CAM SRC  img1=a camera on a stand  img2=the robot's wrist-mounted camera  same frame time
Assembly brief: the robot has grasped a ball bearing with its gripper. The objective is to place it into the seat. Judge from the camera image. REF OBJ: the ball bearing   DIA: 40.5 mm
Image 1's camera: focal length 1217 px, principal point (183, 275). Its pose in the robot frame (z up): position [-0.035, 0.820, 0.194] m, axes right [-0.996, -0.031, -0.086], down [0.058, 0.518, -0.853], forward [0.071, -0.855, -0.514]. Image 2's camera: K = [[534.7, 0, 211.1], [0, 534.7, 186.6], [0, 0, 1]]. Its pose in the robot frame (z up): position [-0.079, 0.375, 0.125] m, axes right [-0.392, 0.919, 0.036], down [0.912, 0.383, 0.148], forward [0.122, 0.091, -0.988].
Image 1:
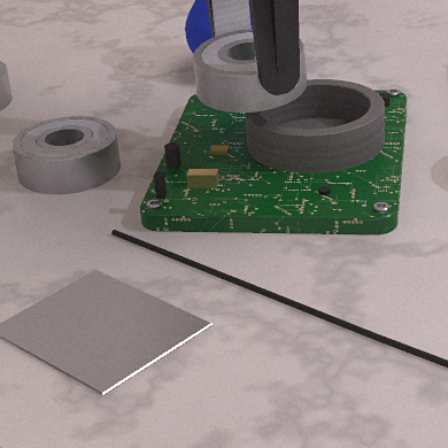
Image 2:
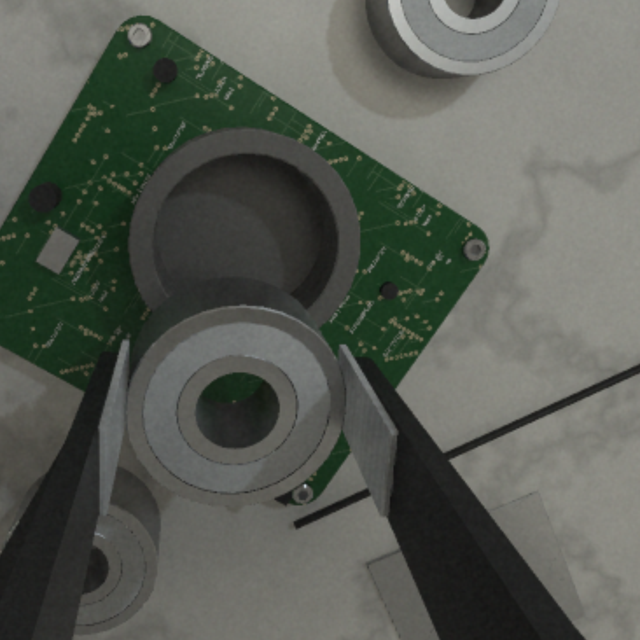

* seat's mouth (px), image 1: (314, 105)
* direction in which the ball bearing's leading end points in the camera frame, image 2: [-0.08, -0.19, 0.98]
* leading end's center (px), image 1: (251, 87)
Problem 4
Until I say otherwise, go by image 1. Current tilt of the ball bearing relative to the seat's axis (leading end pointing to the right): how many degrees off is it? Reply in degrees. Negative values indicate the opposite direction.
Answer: 1
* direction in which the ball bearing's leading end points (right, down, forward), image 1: [0.11, 0.82, 0.56]
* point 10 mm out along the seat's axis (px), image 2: (250, 259)
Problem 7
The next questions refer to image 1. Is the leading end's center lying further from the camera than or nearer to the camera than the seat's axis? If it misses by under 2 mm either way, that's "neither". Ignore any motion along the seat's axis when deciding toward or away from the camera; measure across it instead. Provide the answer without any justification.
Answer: nearer
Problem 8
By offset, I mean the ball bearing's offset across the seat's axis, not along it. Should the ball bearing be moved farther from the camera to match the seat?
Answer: Yes
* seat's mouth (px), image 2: (245, 246)
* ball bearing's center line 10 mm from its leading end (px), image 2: (234, 397)
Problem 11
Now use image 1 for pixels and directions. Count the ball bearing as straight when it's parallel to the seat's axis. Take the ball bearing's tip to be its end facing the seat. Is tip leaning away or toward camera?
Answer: away
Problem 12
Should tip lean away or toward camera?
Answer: toward
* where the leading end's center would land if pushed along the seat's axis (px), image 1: (253, 115)
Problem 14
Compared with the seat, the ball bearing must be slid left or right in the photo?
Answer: Right
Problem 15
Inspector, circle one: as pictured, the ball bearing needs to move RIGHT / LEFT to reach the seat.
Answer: Right
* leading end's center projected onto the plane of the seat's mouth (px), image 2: (225, 345)
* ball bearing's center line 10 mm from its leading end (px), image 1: (249, 61)
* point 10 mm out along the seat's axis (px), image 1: (313, 80)
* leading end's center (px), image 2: (228, 369)
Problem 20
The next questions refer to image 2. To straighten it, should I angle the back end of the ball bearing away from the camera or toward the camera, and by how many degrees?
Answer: Toward the camera, 3 degrees
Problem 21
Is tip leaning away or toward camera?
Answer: toward
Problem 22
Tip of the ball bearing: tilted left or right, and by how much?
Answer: Left by 2°
